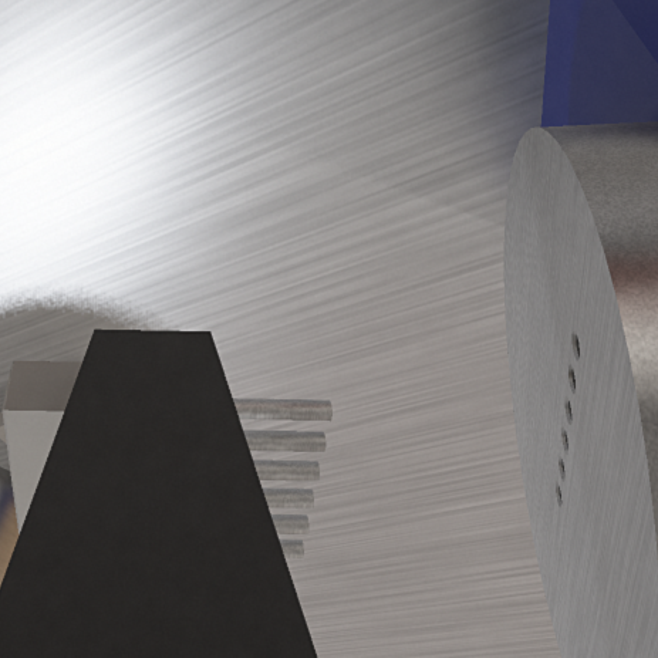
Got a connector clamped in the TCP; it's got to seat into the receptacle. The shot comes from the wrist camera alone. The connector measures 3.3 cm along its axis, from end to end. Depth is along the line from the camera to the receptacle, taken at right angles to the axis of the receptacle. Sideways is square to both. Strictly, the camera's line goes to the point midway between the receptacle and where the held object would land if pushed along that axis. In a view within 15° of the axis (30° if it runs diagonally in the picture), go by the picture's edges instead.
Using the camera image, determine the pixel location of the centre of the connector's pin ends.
[315, 485]
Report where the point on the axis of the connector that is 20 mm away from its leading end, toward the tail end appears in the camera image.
[134, 481]
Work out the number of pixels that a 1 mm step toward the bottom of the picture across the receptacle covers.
9.7
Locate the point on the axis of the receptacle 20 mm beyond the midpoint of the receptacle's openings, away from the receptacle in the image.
[380, 418]
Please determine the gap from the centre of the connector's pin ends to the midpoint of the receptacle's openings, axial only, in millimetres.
27.4 mm
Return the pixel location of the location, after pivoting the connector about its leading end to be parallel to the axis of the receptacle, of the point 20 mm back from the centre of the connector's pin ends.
[141, 474]
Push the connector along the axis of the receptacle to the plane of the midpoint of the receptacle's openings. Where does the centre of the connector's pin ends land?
[588, 501]
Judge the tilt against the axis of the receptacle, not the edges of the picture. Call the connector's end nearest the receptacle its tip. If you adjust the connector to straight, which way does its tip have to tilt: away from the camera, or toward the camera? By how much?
Toward the camera, 15 degrees
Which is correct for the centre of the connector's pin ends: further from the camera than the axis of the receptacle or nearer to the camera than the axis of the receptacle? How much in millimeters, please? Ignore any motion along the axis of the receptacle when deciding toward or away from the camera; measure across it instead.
nearer, 5.5 mm
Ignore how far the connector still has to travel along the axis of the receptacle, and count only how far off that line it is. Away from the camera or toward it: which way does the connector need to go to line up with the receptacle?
away
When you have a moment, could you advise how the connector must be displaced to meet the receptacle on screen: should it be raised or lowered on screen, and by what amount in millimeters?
Raised, 7.4 mm
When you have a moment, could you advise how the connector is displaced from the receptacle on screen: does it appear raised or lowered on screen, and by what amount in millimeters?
Lowered, 7.4 mm
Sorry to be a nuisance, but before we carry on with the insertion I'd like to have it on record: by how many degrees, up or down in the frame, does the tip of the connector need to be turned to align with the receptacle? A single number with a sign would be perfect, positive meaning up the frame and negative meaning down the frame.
-2°
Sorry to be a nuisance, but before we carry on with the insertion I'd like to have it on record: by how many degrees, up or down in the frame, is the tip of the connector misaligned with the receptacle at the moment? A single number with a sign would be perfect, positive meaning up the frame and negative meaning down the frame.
+2°
